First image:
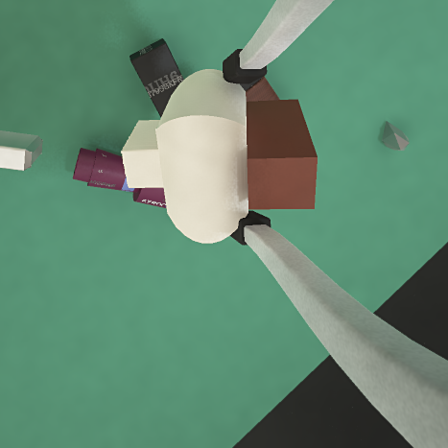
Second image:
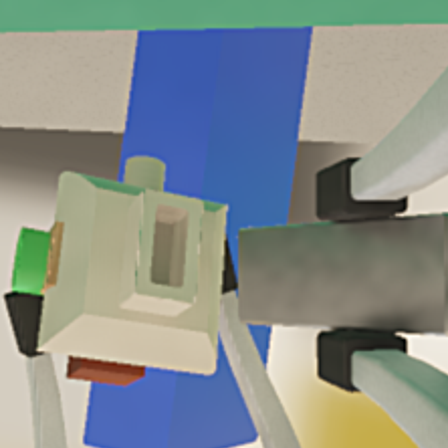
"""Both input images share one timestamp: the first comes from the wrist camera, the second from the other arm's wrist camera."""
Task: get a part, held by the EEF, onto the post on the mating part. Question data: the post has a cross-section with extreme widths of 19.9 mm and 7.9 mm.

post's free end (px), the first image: (37, 153)
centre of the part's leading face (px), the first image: (133, 152)
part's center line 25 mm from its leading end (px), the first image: (198, 150)
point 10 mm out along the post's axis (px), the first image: (65, 156)
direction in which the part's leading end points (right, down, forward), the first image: [-0.99, 0.03, 0.16]
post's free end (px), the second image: (247, 275)
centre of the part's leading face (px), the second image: (169, 245)
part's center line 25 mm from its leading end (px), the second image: (140, 271)
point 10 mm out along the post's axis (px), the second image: (219, 276)
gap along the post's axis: 34.1 mm
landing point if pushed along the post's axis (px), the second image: (257, 240)
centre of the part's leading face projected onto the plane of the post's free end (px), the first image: (42, 140)

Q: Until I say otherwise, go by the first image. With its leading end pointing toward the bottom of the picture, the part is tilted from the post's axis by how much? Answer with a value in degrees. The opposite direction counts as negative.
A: 9

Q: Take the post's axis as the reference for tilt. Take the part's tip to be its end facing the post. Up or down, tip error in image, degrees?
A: Down 9°

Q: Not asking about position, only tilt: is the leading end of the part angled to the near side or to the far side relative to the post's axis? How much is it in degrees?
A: 18° to the far side

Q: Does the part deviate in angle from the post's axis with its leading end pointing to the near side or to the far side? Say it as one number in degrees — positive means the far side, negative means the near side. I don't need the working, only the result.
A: 18

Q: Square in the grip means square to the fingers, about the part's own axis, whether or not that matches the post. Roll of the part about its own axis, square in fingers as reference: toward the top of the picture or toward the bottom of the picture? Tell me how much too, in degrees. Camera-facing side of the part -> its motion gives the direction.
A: 27° down

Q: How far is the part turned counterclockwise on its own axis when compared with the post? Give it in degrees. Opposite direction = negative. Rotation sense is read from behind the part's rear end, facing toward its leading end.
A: 12

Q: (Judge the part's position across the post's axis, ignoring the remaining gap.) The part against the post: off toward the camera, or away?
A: away

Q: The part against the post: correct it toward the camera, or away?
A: toward the camera

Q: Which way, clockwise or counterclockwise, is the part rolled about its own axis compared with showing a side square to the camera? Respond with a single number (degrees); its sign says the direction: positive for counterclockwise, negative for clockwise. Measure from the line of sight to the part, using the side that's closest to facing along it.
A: 27

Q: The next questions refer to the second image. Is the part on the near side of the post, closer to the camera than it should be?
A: No

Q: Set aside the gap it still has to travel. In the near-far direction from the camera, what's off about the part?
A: It's too far from the camera.
